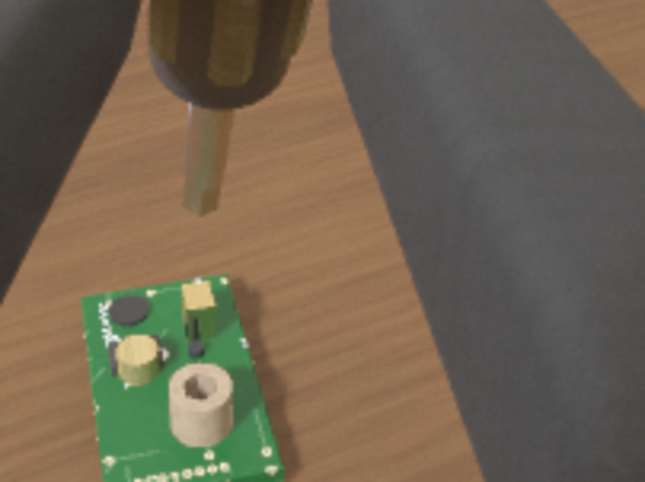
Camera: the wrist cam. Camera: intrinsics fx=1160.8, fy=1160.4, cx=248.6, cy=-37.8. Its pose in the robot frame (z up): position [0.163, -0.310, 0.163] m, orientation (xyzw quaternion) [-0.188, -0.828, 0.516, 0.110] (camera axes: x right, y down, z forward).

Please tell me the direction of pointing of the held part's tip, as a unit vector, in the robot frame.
[-0.11, -0.46, -0.88]
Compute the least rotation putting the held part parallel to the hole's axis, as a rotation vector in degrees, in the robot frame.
[27, -6, 0]
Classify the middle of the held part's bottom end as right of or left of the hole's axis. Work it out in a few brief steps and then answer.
Tip at x=200, y=199, hole at x=200, y=386
Gap along the axis ≈ 42.3 mm
Pushed straight in, it lands at x=208, y=406
Its miss has a component of 7.3 px right
Scale that way ≈ 6.01 px/mm
Offset = 7.3 / 6.01 = 1.2 mm
Final answer: right
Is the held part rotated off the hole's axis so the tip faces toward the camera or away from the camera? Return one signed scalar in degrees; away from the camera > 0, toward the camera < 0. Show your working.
If it were straight, the held part would be seen about 52° from end-on
It's seen about 25° from end-on
Its rear end leans 52 - 25 = 27° toward the camera, so its tip points away from the camera
Final answer: 27
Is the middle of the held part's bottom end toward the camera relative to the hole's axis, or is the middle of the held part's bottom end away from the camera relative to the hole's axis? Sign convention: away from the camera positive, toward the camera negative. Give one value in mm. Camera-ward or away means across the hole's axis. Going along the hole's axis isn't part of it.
-4.3
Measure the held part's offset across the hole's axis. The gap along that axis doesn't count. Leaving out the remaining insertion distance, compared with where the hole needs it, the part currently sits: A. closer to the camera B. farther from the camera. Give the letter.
A
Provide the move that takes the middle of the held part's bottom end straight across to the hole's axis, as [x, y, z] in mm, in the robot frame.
[-0.4, -4.4, 0.0]
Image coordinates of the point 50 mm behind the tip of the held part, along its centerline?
x=224, y=13
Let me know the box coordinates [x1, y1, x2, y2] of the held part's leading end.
[182, 182, 218, 217]
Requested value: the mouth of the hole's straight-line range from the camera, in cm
20.8 cm
